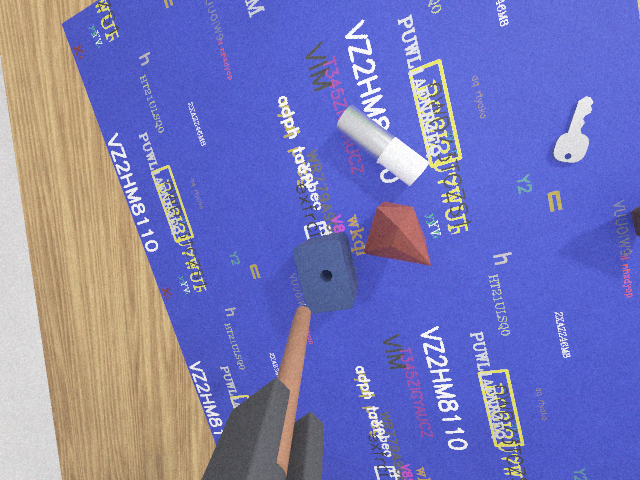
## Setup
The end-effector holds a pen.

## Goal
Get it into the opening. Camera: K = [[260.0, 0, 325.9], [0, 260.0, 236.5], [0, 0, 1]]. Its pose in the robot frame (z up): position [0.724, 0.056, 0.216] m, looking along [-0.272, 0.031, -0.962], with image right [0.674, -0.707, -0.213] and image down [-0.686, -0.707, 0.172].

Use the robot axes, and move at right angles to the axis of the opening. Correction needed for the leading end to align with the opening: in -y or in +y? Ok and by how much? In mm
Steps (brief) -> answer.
Move right ≈ 3.3 mm, along [0.69, -0.72, 0.00]
Move down in the image ≈ -3.9 mm, along [-0.72, -0.69, 0.00]
y: 3.3 × -0.72 + -3.9 × -0.69 = 0.3 mm
So: +y, 0.3 mm
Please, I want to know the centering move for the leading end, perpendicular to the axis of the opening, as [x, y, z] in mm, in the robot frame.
[5.1, 0.2, 0.0]
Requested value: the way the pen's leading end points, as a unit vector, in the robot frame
[-0.12, 0.16, -0.98]
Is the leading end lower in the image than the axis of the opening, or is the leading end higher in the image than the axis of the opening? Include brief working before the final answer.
Leading end at (304, 304), opening at (326, 275)
Gap along the axis ≈ 42.2 mm
Pushed straight in, it lands at (321, 280)
Its miss has a component of 5.0 px down in the image
Scale that way ≈ 1.3 px/mm
Offset = 5.0 / 1.3 = 3.8 mm
So: Lower
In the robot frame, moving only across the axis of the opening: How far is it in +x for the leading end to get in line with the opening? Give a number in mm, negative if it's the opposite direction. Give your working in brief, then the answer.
Move right ≈ 3.3 mm, along [0.69, -0.72, 0.00]
Move down in the image ≈ -3.9 mm, along [-0.72, -0.69, 0.00]
x: 3.3 × 0.69 + -3.9 × -0.72 = 5.1 mm
So: 5.1
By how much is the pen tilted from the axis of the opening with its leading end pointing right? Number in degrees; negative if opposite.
-11
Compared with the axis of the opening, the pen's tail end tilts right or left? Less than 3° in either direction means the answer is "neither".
Right
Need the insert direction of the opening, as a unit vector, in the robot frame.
[0.00, 0.00, -1.00]
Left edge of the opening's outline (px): (319, 275)
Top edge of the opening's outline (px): (326, 269)
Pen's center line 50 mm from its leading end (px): (292, 362)
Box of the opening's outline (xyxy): [319, 269, 332, 282]
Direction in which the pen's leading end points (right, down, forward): [0.02, -0.20, 0.98]
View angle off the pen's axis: 27°
